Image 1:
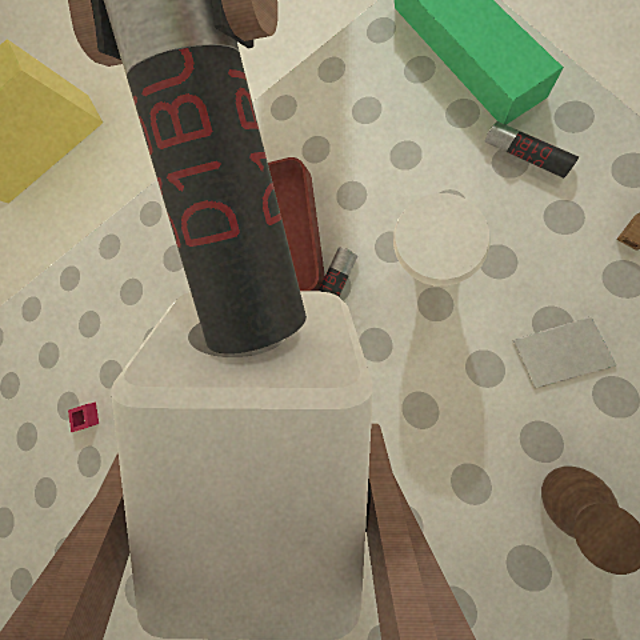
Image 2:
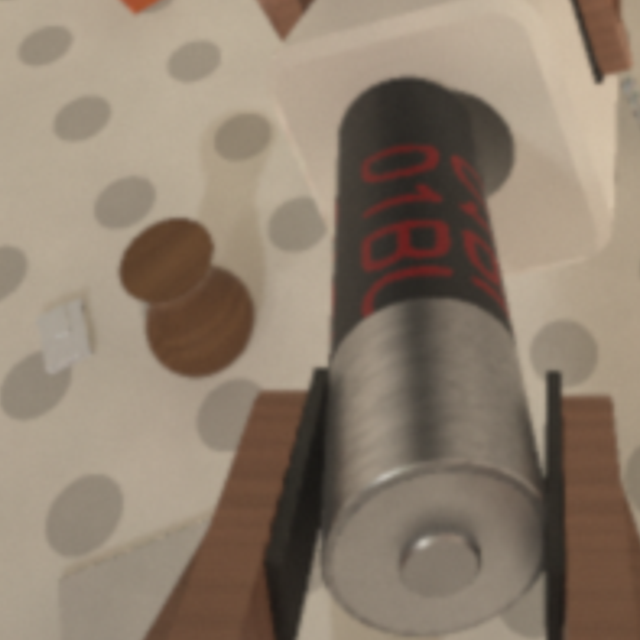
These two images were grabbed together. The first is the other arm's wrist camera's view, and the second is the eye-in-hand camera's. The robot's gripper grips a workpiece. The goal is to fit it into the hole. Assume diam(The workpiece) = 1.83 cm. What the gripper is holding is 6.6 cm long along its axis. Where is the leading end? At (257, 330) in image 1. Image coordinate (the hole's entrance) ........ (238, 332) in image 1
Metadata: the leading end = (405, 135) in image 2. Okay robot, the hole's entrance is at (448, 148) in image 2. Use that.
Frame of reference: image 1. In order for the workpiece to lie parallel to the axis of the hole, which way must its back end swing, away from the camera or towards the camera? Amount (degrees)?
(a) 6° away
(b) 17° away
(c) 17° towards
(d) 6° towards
d

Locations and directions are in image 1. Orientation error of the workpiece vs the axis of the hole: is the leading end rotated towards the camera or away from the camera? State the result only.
towards

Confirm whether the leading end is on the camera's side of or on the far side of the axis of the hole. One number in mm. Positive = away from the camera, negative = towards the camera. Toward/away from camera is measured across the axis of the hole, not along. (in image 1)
-5.6
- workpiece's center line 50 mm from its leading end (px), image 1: (177, 41)
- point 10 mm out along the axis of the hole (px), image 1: (237, 283)
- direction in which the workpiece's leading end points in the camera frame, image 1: [0.24, 0.96, 0.17]
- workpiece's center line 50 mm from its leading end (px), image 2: (427, 409)
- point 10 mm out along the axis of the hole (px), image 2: (435, 188)
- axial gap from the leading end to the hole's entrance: 2.9 mm
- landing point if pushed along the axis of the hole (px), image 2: (409, 124)
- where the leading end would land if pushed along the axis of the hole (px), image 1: (257, 345)
